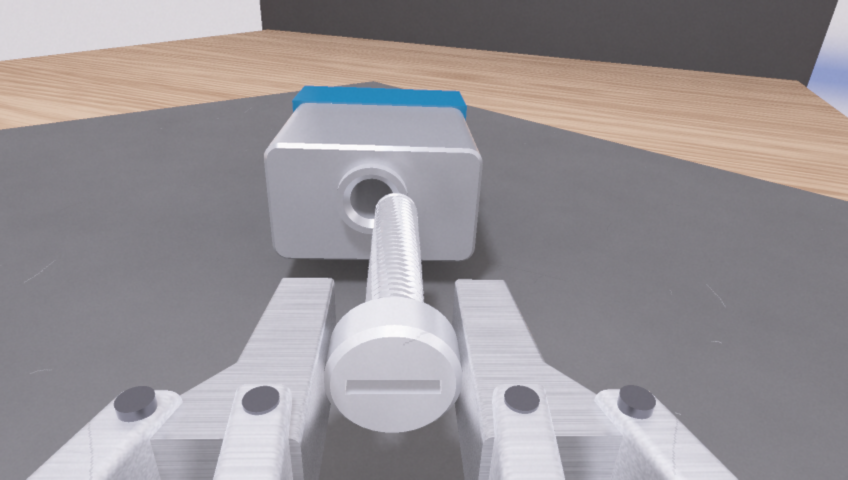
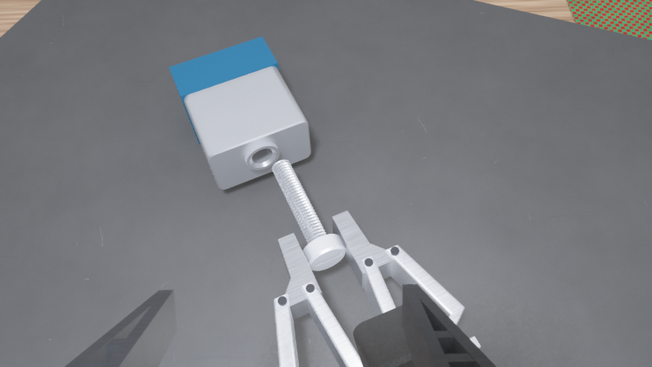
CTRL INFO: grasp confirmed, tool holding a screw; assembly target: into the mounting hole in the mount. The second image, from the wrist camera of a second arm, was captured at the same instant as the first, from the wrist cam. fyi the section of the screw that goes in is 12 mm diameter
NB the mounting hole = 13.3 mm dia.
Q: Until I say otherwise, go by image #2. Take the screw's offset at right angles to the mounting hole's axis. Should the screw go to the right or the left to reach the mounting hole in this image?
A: The left
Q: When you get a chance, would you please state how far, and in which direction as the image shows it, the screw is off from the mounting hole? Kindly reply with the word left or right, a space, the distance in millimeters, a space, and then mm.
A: right 7.5 mm
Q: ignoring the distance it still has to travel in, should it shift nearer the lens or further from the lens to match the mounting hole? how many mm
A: further from the lens, 0.9 mm
